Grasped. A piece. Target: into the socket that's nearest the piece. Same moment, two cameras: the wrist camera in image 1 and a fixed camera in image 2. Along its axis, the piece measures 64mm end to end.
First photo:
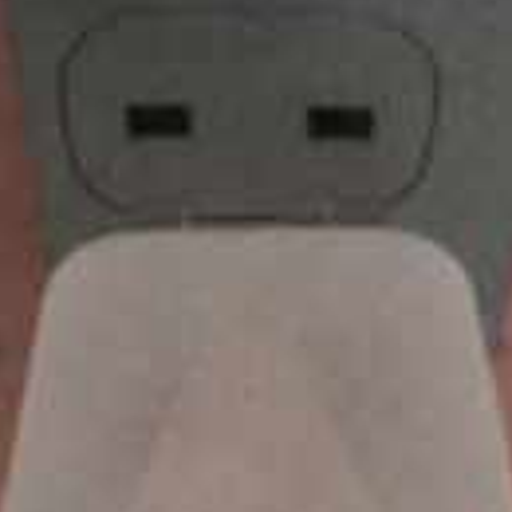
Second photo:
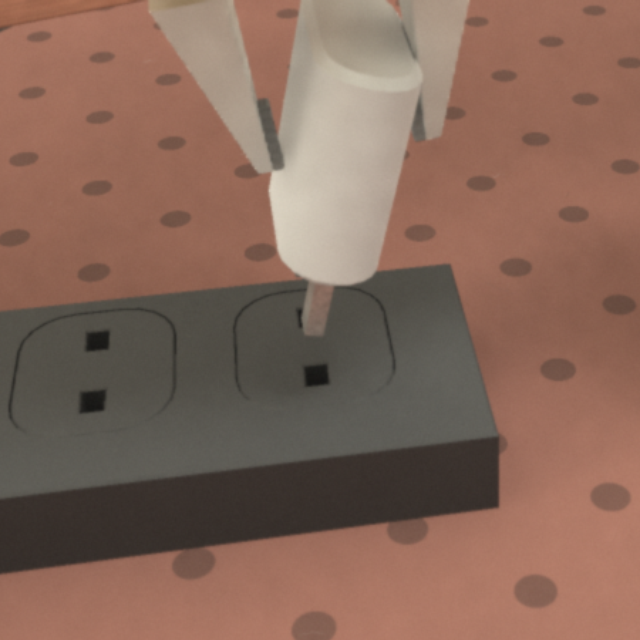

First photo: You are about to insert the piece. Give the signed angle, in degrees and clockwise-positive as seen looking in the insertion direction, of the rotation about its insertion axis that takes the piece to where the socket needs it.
+2°
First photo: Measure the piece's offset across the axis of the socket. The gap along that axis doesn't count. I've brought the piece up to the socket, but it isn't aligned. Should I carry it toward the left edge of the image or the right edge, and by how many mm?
The left edge, 1.1 mm
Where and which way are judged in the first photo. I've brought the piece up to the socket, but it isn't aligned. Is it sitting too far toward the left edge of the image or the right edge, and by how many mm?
The right edge, 1.1 mm
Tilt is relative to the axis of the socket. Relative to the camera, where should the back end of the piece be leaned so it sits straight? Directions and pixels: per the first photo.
Away from the camera
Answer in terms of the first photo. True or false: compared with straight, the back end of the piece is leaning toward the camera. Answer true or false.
true
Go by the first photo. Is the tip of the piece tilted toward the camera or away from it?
away
